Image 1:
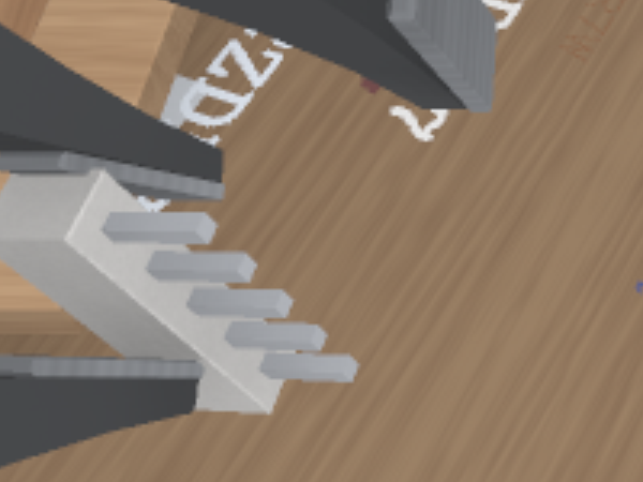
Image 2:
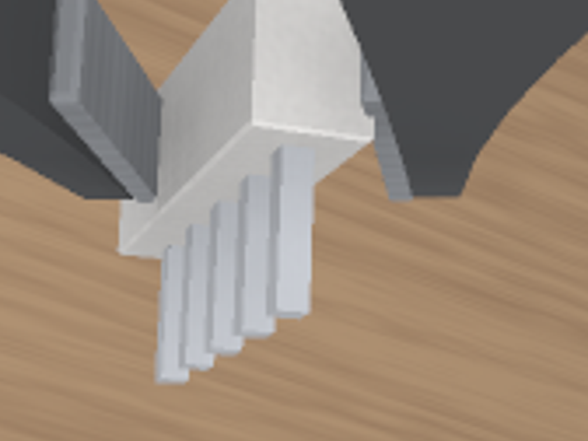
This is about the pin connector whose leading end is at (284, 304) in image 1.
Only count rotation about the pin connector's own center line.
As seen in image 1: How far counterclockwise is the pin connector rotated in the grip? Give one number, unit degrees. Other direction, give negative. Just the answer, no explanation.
-27
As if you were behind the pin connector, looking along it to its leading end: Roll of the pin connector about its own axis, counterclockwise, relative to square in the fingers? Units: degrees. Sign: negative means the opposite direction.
27
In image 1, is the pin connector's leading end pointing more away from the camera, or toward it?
toward
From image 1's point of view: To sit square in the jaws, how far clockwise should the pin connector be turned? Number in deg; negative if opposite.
-27
